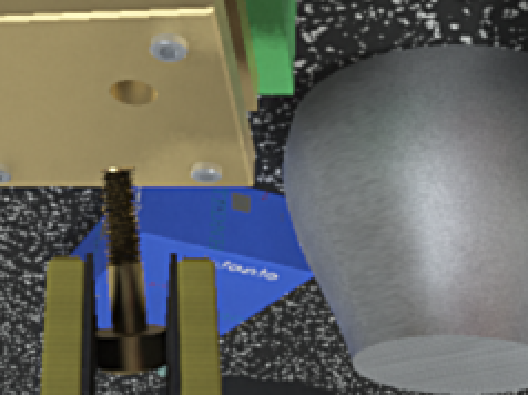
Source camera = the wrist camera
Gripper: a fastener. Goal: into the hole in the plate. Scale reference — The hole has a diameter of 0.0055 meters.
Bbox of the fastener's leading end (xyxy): [98, 166, 135, 169]
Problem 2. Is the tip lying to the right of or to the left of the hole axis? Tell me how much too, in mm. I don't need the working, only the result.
0.8 mm left
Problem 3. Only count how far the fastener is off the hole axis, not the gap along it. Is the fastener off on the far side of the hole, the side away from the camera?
No
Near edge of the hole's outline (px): [134, 80]
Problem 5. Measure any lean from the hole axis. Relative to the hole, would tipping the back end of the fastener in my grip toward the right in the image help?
No
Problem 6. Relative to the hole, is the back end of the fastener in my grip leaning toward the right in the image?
Yes
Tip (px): [117, 168]
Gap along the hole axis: 12.3 mm
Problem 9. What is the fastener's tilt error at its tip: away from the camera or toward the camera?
The tip is off by 27° toward the camera.
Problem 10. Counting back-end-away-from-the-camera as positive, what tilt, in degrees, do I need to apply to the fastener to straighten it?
-27 degrees
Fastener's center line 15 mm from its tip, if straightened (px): [100, 302]
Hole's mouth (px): [133, 92]
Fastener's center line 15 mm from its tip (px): [128, 309]
